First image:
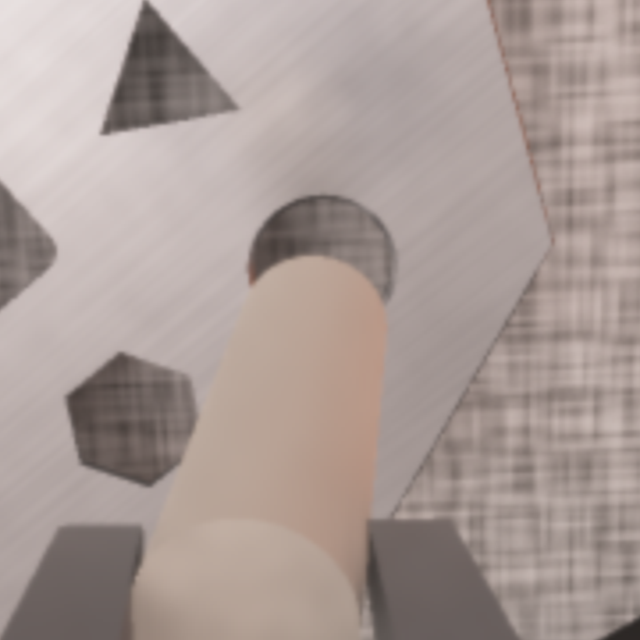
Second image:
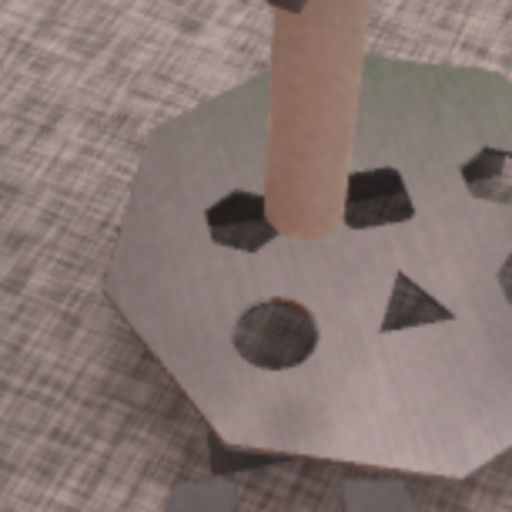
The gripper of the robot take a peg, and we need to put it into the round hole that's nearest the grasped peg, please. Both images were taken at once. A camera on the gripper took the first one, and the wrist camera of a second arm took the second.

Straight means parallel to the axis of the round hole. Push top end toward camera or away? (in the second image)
toward
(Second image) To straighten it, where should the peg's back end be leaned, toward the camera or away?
It should be leaned toward the camera.
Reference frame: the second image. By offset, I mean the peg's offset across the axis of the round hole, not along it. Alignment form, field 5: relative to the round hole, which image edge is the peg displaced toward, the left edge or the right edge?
Right edge
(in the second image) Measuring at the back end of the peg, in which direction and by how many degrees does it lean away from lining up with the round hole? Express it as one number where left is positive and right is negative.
-2°
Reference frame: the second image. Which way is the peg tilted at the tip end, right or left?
Left
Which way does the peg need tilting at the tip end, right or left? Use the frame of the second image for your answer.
Right
